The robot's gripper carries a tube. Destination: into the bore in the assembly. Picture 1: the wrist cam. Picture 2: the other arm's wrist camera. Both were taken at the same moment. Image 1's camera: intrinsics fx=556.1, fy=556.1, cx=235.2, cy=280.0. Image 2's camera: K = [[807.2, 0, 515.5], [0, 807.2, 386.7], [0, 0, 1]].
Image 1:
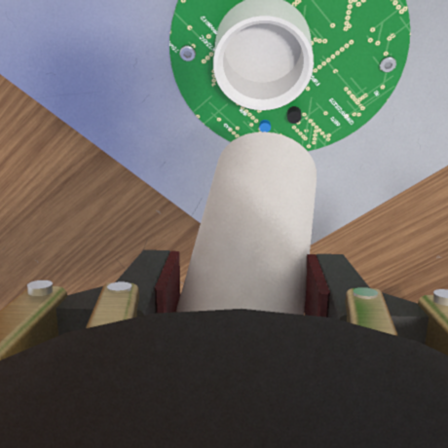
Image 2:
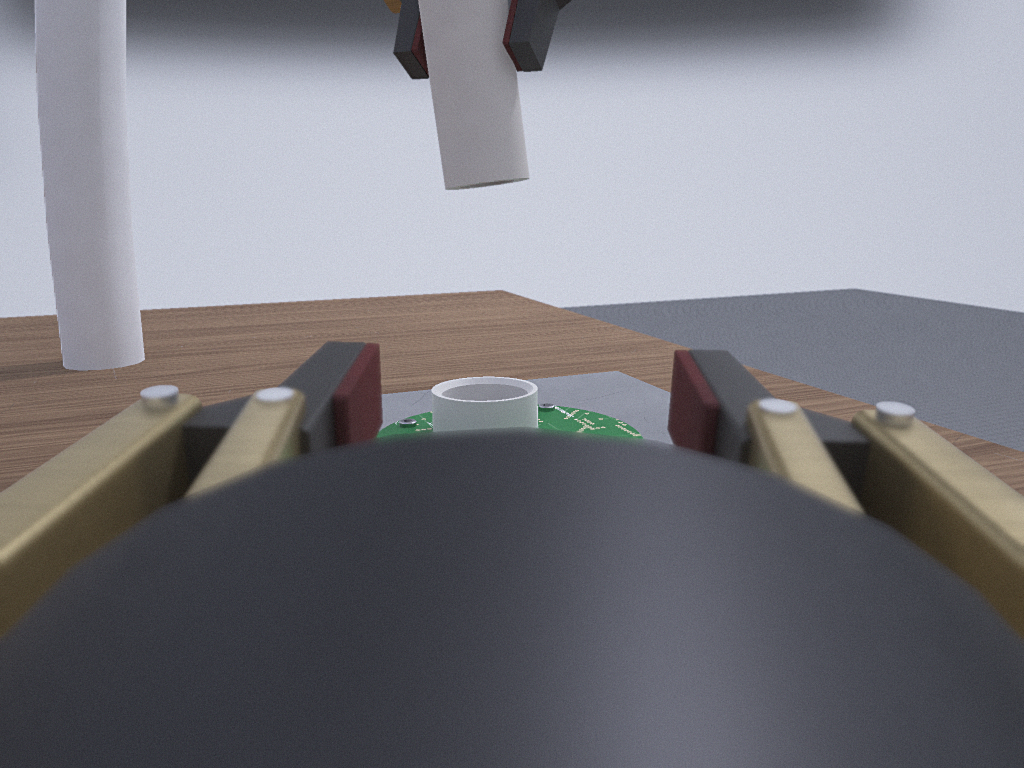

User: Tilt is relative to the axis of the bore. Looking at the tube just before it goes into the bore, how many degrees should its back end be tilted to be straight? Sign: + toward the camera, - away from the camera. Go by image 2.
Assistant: +3°
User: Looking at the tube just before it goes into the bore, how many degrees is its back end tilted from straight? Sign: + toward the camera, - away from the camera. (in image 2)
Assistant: -3°
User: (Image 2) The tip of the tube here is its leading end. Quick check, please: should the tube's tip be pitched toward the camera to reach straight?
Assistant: No
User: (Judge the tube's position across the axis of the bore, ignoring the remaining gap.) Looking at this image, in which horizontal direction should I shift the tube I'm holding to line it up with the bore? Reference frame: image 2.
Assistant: To the left.
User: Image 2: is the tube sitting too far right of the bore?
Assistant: yes
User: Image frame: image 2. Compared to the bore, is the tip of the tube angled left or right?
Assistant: Right.
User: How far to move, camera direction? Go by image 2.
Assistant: 4.7 mm toward the camera.
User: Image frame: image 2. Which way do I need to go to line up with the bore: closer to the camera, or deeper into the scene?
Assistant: Closer to the camera.
